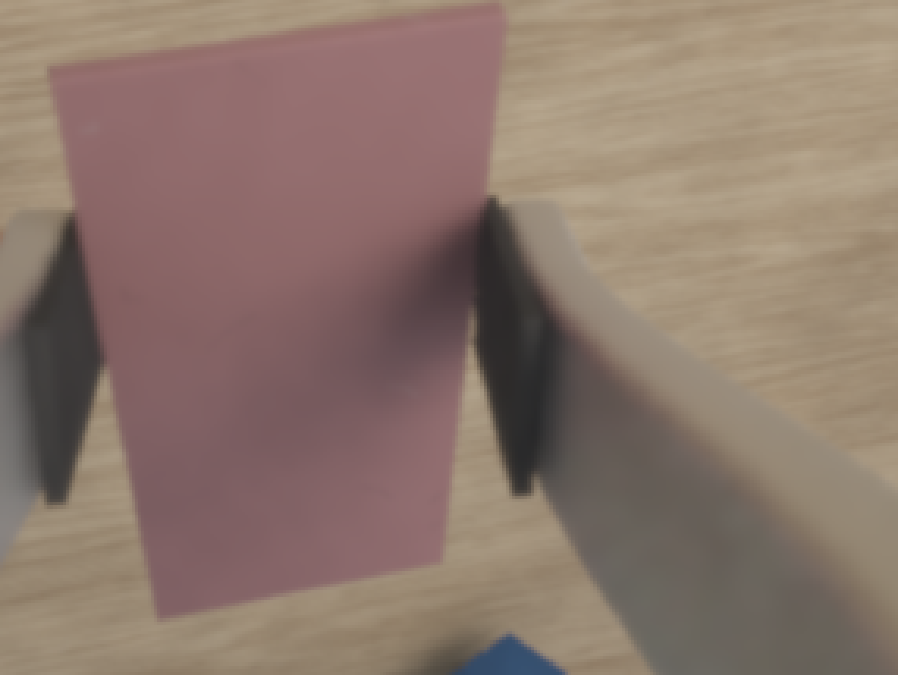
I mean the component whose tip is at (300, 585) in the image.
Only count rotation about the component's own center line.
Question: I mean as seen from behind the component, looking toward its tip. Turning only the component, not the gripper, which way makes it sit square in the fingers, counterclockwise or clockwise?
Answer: Clockwise
